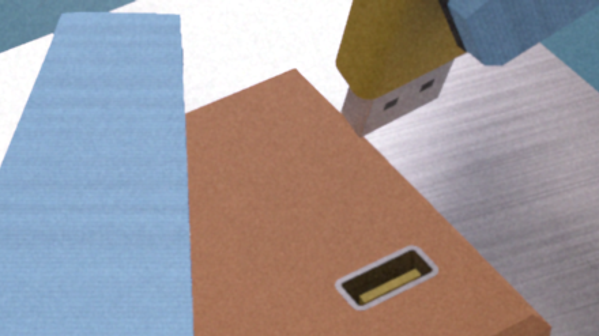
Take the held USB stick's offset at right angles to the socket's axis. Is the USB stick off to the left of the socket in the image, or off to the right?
It's off to the left.
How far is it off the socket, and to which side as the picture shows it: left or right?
0.7 mm to the left
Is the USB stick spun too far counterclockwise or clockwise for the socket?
Counterclockwise
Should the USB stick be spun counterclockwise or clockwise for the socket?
Clockwise
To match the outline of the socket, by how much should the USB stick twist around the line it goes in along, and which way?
Clockwise, 2°.
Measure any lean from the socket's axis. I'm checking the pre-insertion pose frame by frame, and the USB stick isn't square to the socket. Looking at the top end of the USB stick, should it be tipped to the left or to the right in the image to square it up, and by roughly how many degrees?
To the left, about 10°
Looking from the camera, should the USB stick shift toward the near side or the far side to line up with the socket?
Far side
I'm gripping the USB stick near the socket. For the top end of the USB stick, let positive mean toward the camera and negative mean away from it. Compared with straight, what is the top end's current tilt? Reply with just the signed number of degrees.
18
